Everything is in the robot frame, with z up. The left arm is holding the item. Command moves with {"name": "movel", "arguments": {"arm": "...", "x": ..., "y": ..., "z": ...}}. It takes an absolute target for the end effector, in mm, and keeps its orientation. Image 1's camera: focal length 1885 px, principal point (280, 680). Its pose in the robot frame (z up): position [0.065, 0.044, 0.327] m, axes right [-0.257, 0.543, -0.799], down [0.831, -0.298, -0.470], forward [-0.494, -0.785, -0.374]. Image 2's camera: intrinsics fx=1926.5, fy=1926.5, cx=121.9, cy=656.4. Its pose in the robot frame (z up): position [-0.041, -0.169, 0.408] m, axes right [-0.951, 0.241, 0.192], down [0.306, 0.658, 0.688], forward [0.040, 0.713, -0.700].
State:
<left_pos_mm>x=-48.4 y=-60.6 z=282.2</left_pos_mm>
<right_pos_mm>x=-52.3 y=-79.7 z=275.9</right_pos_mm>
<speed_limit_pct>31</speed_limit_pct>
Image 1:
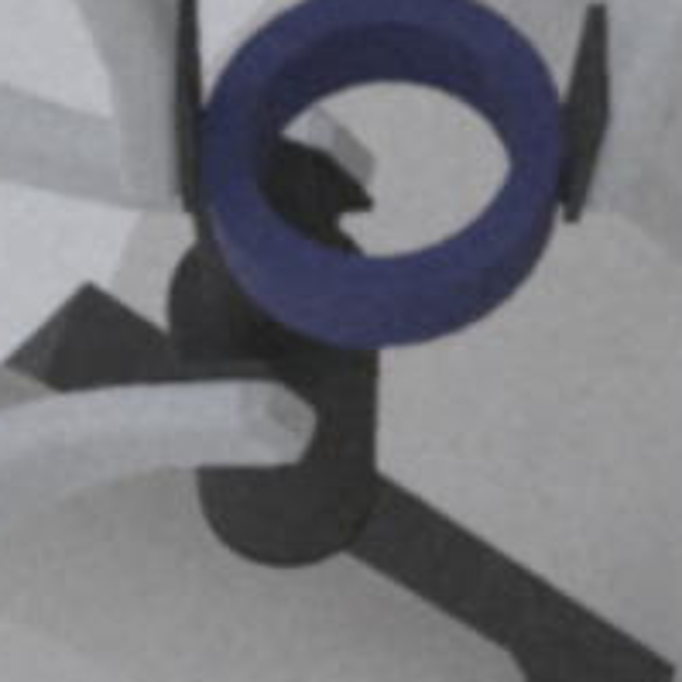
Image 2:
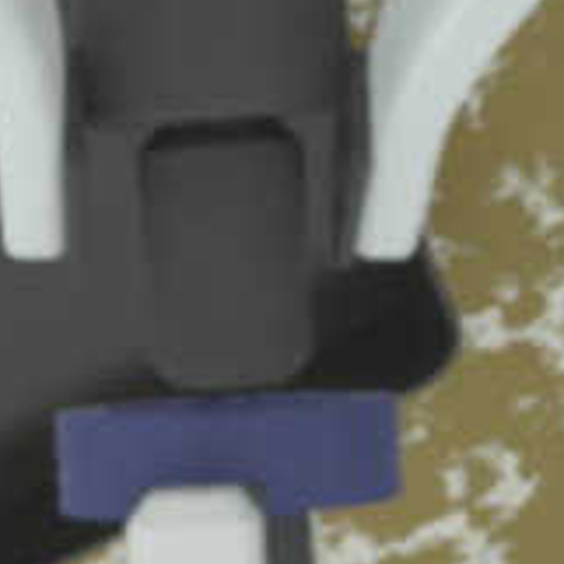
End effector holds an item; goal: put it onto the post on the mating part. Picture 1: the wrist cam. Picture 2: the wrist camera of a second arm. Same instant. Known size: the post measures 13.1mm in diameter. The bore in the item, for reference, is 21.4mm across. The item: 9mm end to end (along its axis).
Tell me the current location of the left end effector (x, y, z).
x=-48.4 y=-60.6 z=282.2

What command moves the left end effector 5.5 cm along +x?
{"name": "movel", "arguments": {"arm": "left", "x": 6.6, "y": -60.6, "z": 282.2}}
